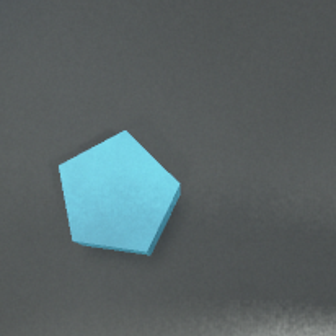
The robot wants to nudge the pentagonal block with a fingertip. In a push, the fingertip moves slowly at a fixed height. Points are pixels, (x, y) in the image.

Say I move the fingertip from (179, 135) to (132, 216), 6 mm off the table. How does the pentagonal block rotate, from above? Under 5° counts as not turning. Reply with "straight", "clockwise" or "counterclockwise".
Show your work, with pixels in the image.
In the image, it goes mostly down.
The center of mass is at (120, 199).
The push's line passes right of the center of mass.
Pushing down, right of the center of mass, turns it clockwise.
Answer: clockwise
